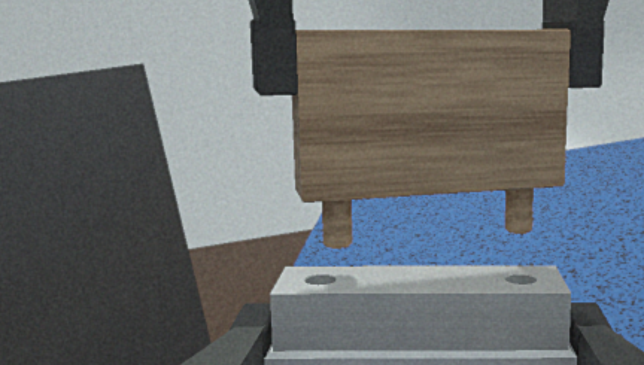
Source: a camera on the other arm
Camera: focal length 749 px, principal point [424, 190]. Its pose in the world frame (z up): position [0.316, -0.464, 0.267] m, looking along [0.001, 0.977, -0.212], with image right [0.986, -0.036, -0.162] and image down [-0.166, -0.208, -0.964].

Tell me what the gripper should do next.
Twist the held piece 16° clockwise, as seen from its tail end. Shift the held piece 2.4 mm left and 12.2 mm towards the camera. Then guide it straight in.

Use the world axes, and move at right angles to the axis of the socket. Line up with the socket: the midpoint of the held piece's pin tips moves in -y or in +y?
-y

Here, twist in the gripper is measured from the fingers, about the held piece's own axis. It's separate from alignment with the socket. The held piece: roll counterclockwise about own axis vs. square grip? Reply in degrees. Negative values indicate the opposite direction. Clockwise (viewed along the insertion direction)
0

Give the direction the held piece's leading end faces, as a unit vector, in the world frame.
[-0.16, 0.00, -0.99]

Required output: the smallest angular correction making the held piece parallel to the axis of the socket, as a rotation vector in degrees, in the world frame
[0, 0, 0]

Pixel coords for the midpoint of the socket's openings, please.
[420, 279]

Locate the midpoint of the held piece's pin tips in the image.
[431, 237]

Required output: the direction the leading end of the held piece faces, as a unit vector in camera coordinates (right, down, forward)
[0.00, 0.98, 0.21]

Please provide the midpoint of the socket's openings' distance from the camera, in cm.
16.6 cm

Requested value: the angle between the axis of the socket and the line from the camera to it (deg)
71°

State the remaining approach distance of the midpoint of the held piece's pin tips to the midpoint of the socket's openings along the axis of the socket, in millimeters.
5.9 mm

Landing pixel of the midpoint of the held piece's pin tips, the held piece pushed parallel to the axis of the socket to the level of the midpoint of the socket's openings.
[431, 262]
